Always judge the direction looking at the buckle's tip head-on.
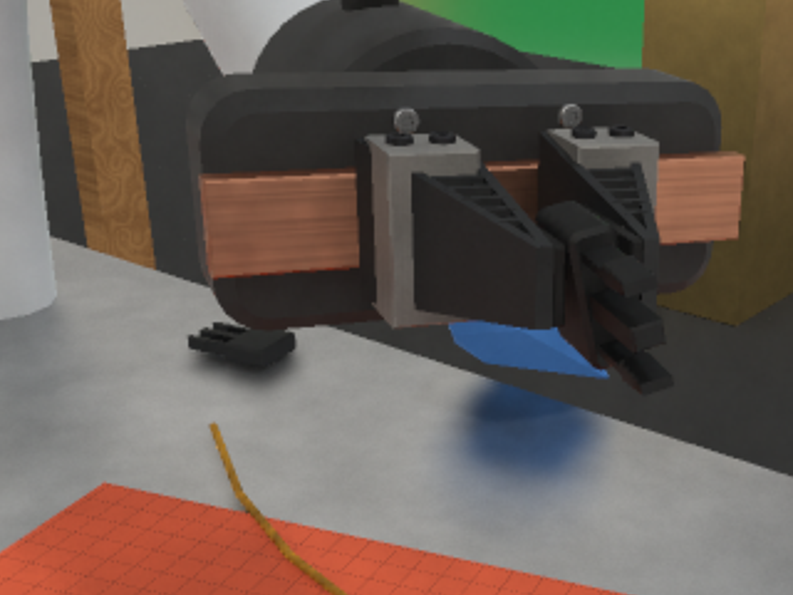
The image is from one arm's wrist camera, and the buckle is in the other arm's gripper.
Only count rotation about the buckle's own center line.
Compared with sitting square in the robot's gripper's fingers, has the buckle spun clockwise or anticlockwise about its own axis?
anticlockwise

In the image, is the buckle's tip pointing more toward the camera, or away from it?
toward
